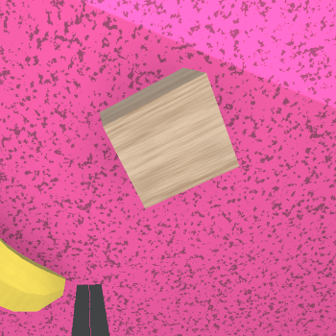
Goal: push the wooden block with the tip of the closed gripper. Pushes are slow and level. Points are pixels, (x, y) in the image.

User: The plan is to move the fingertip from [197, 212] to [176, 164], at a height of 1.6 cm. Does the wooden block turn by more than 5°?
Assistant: No.
